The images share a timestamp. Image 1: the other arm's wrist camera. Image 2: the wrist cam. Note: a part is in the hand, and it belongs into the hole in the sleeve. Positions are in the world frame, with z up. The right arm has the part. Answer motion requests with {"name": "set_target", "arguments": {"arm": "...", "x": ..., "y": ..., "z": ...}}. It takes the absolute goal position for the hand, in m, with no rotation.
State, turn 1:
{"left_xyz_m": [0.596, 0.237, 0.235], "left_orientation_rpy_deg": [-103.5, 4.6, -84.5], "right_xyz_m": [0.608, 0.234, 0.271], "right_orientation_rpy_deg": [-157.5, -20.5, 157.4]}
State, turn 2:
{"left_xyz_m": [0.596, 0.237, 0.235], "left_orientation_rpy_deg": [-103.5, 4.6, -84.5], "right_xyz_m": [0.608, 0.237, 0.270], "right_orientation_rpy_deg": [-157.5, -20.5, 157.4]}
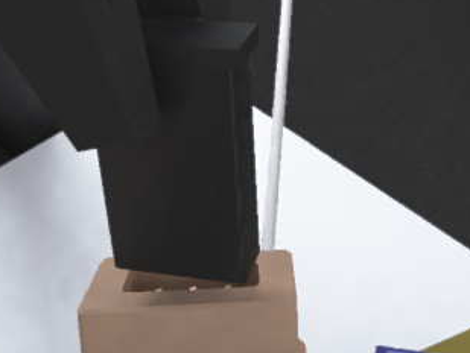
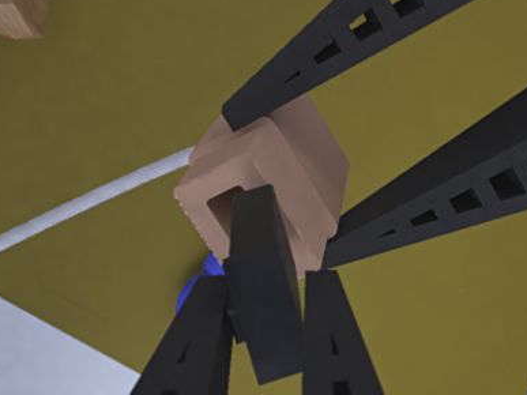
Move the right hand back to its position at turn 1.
{"name": "set_target", "arguments": {"arm": "right", "x": 0.608, "y": 0.234, "z": 0.271}}
